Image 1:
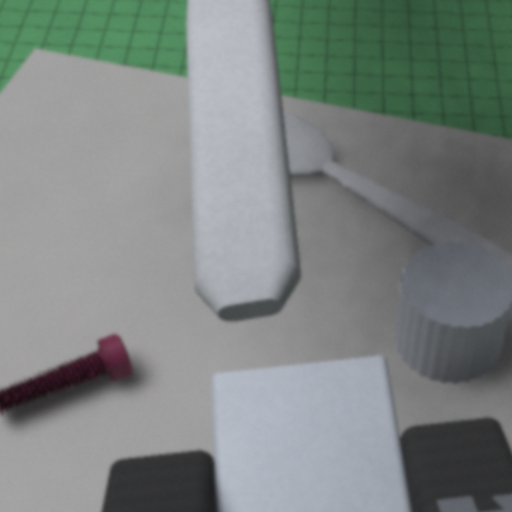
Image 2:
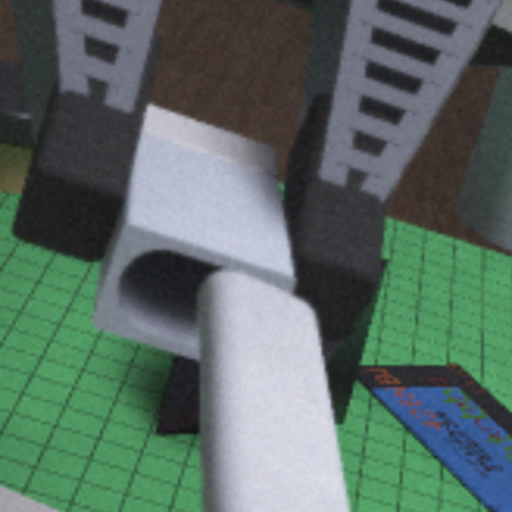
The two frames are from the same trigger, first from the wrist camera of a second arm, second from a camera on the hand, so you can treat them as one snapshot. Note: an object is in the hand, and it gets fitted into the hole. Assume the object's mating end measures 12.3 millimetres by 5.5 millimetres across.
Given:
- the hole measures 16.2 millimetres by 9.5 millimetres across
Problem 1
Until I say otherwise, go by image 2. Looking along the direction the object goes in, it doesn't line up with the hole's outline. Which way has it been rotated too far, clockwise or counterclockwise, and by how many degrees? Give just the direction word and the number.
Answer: clockwise 6

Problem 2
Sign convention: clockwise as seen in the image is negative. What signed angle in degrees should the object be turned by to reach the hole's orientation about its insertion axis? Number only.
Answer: 6

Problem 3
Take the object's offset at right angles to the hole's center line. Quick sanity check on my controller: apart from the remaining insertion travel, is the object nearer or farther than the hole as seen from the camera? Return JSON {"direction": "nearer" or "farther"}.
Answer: {"direction": "nearer"}

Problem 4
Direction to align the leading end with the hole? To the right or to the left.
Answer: left

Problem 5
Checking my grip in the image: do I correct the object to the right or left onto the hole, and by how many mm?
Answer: Left, 6 mm

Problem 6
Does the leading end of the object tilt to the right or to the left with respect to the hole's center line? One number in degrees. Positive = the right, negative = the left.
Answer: 0

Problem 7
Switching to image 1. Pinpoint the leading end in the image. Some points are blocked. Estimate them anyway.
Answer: (250, 310)

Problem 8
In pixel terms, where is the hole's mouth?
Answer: (302, 393)

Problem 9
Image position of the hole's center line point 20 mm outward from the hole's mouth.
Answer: (287, 253)

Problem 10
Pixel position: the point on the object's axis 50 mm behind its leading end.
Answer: (229, 22)

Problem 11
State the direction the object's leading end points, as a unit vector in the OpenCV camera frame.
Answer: [0.12, 0.80, -0.59]

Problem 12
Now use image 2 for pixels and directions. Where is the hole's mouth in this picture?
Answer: (193, 302)

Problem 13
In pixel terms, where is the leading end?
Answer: (256, 296)

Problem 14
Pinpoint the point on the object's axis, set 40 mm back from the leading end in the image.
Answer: (272, 467)

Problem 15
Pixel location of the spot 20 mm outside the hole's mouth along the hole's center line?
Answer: (194, 375)

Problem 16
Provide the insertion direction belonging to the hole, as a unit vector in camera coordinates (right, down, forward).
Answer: [-0.11, -0.44, 0.89]

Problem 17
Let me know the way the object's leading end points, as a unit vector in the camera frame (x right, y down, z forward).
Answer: [-0.11, -0.44, 0.89]

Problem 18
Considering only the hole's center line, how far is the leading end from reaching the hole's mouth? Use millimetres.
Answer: 8 mm

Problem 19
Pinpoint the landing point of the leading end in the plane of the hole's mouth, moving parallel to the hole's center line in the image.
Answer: (253, 269)

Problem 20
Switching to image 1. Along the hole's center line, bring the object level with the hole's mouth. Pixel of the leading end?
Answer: (254, 372)

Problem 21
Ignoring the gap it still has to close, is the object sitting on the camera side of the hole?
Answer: Yes

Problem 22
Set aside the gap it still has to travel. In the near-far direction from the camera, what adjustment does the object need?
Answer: Move it farther from the camera.
